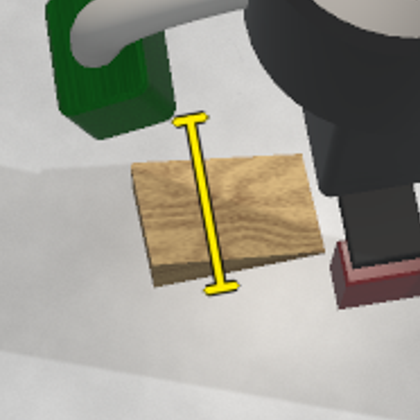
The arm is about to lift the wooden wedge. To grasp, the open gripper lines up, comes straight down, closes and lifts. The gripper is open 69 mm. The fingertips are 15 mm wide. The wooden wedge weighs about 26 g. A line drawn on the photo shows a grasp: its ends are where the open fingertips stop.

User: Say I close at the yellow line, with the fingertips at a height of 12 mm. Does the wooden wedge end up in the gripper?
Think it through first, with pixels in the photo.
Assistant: Open fingertips: (190, 119) and (221, 287)
Way in: clear.
The fingers overlap it by 10 mm from their tips.
Width at the pads: 40 mm
Once gripped, the pads press on it head-on.
Weight: about 26 g
Center of mass: (205, 217), 1 mm horizontally from the middle of where it's gripped
The pads can hold that.
Answer: Yes
